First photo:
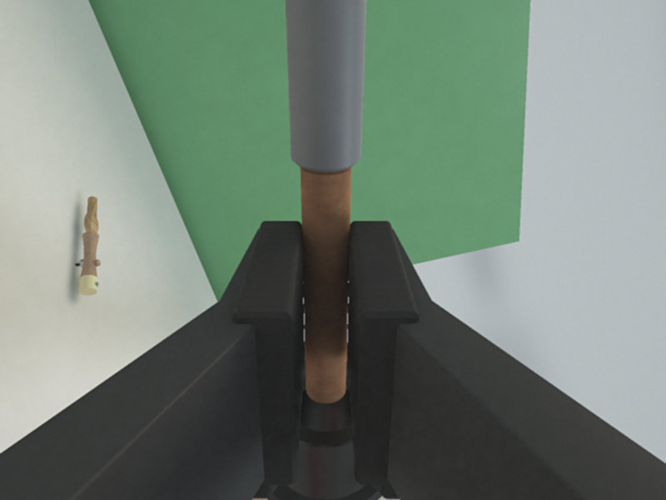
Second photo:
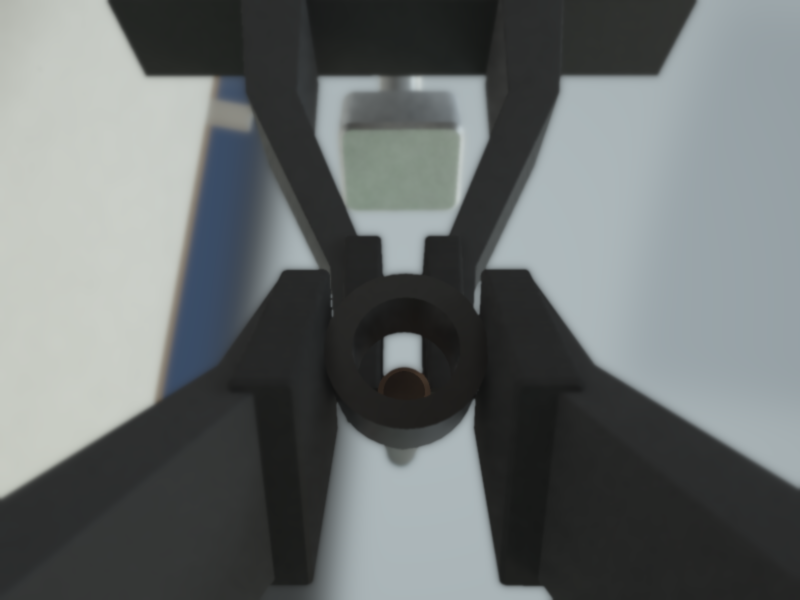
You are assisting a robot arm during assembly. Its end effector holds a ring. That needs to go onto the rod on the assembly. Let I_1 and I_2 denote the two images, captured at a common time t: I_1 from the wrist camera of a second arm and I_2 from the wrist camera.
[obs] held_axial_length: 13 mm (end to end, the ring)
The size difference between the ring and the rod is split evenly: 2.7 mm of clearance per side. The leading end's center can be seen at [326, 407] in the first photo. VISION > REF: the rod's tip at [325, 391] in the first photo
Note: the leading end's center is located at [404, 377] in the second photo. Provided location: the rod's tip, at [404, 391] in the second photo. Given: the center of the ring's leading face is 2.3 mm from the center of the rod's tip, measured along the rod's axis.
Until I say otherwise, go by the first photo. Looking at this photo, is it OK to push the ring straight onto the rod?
No. Tilt the ring's back end 6 deg further from the camera, pivoting on its leading end. Then guide it straight on.
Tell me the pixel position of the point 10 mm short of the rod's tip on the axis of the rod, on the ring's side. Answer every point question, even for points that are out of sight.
[325, 428]
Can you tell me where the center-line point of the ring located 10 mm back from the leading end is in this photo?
[326, 447]
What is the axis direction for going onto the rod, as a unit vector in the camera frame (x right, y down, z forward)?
[0.01, -0.86, -0.51]
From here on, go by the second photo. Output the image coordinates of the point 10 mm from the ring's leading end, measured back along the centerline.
[405, 354]
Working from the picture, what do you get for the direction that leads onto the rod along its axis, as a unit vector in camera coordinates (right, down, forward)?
[0.00, 0.29, 0.96]
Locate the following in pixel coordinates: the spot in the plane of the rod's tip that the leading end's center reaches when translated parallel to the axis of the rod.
[404, 379]
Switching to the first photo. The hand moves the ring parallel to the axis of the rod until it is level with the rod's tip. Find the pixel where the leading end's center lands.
[326, 398]
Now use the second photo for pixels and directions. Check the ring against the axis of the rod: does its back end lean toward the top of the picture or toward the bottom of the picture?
up
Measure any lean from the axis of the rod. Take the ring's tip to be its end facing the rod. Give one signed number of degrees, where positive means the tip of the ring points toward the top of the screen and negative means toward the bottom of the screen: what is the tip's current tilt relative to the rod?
-6
